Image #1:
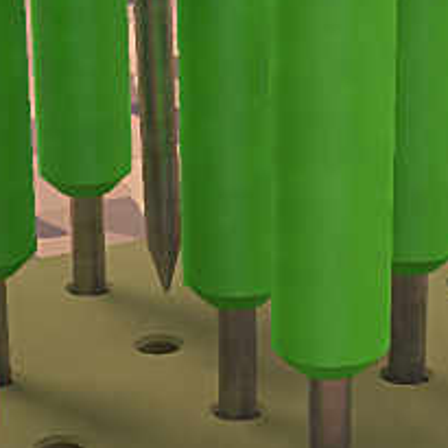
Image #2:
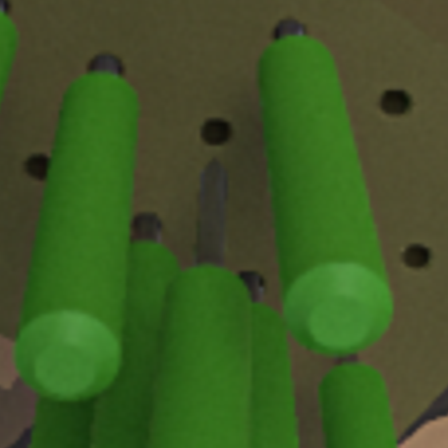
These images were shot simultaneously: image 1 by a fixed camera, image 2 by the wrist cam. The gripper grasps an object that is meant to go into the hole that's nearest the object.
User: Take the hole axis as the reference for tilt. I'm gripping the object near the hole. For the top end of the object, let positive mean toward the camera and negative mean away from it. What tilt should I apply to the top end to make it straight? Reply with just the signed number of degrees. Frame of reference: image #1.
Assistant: -2

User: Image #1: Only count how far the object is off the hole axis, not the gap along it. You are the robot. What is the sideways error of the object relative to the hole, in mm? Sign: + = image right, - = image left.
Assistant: +1 mm

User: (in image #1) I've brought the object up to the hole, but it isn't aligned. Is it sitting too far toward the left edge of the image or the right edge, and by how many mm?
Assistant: The right edge, 1 mm
